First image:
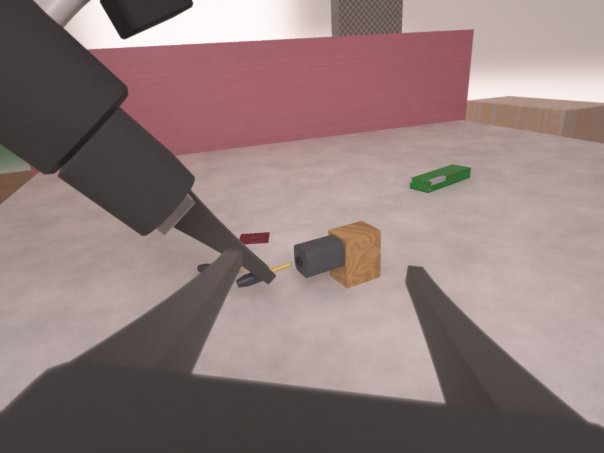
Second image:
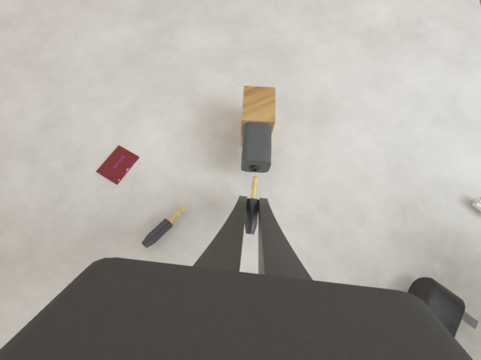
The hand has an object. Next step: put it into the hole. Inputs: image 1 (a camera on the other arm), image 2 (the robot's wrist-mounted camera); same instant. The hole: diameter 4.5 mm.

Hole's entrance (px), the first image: [297, 262]
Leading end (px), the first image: [290, 263]
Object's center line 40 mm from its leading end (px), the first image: [242, 282]
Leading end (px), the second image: [255, 176]
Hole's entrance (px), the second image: [254, 169]
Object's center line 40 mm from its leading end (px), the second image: [250, 228]
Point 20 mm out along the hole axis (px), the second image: [253, 194]
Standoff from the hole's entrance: 6.2 mm
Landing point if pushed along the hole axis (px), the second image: [255, 169]
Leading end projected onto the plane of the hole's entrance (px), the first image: [298, 261]
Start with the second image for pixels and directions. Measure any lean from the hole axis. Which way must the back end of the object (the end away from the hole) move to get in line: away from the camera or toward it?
Toward it
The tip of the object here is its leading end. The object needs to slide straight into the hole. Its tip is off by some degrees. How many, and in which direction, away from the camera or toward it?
6 degrees, toward the camera.
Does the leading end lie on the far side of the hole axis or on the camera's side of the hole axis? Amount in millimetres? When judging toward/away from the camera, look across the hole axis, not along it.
Camera's side, 0.9 mm
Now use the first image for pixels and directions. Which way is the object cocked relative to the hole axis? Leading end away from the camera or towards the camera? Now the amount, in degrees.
Towards, 5°
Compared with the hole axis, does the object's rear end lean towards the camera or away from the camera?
Away
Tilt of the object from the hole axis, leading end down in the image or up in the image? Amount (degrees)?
Up, 4°
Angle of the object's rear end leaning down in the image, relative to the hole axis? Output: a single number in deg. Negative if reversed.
4
